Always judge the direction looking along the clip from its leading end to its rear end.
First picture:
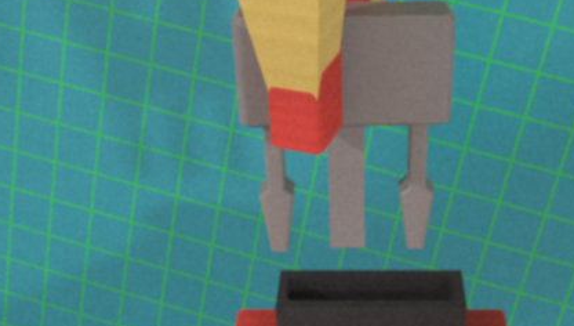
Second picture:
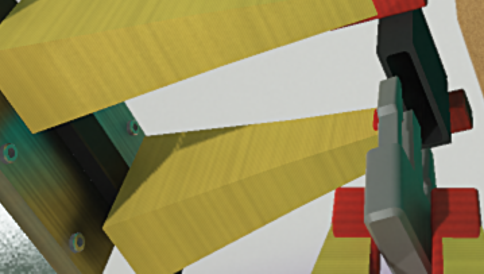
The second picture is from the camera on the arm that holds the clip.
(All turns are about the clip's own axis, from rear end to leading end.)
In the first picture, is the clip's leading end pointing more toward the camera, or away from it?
away
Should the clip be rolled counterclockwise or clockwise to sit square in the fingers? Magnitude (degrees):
counterclockwise, 20°
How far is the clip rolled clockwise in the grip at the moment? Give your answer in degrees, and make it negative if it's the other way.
20
